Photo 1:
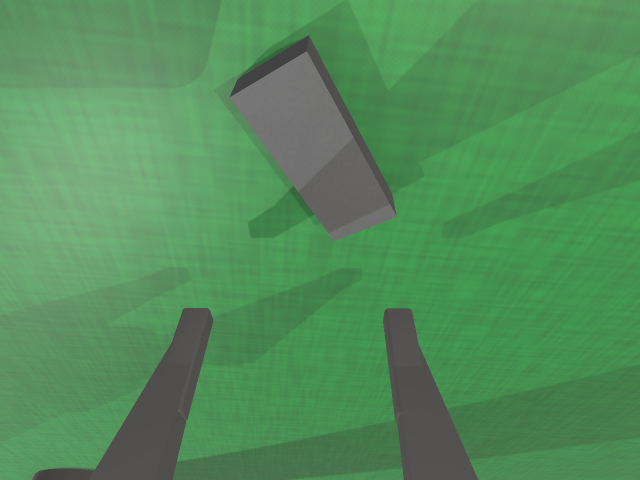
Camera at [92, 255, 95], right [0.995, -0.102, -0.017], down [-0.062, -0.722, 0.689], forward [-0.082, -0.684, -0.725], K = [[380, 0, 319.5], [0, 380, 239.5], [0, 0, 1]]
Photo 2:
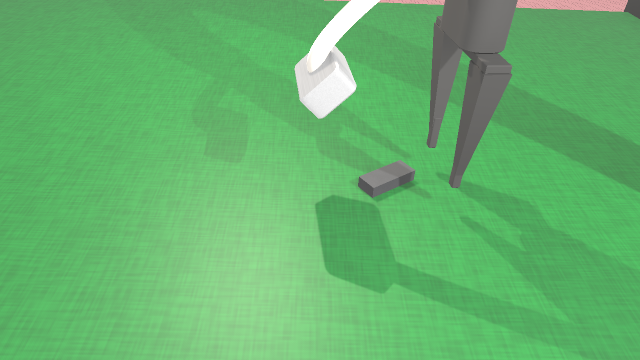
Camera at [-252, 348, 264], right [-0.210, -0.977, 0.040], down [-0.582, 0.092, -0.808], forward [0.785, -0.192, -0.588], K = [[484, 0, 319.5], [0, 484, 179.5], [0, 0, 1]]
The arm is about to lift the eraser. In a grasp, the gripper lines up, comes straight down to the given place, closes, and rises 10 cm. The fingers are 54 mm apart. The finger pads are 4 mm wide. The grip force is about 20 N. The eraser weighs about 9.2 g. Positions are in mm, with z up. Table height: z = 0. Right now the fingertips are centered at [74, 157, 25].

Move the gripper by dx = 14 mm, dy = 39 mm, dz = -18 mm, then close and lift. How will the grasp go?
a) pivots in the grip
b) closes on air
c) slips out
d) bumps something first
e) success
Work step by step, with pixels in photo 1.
Open fingertips: [235, 173] and [431, 172]
Their height above the table: 6 mm
Way in: clear.
The fingers overlap it by 5 mm from their tips.
Width at the pads: 25 mm
Once gripped, the pads press on it about 20° from head-on.
Weight: about 9.2 g
Center of mass: [323, 153], 6 mm horizontally from the middle of where it's gripped
The pads can hold that.
Answer: e

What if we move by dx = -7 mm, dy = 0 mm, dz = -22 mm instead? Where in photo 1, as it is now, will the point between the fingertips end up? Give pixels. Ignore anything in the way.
[281, 263]

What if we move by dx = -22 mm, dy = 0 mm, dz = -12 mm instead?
[236, 289]
